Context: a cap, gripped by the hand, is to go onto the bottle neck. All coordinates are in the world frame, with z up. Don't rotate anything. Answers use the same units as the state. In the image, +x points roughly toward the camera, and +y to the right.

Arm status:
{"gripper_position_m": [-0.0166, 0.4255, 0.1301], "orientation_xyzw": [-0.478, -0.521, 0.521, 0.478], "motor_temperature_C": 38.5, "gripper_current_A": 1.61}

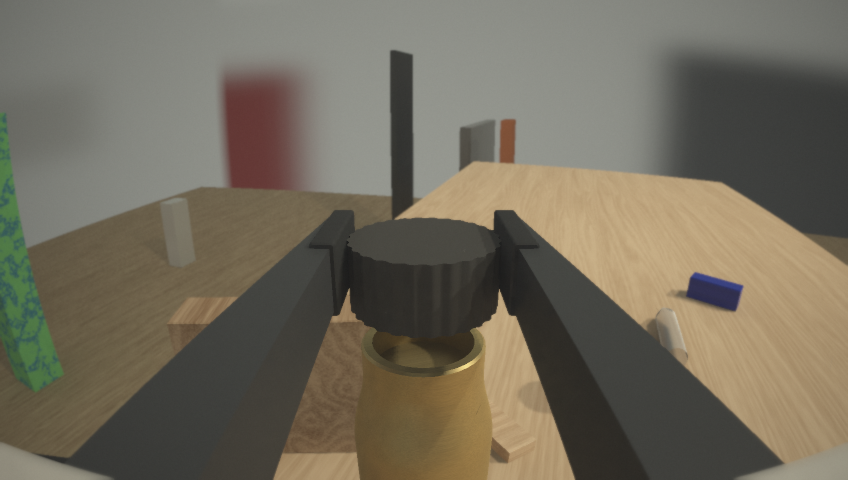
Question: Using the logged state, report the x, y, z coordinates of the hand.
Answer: [-0.0166, 0.4255, 0.1301]
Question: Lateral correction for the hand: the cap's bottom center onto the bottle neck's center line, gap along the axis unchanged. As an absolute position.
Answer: [-0.0182, 0.4252, 0.1301]
